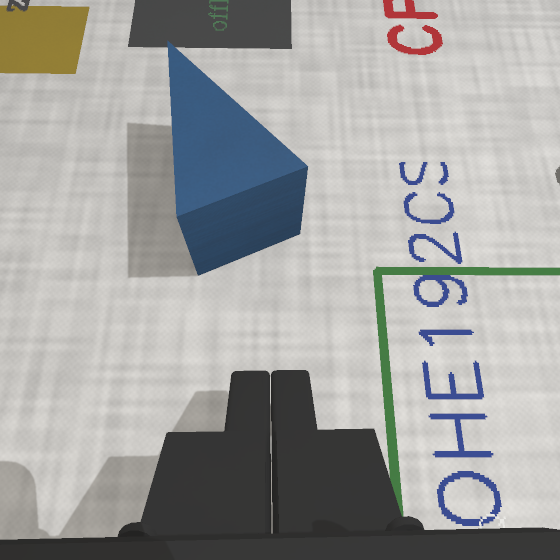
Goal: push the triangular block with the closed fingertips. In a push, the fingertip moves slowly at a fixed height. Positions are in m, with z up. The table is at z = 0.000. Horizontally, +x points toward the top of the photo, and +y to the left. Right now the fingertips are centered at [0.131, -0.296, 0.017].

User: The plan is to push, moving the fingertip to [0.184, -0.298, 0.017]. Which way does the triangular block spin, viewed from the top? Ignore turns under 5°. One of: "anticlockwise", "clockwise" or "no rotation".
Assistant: anticlockwise
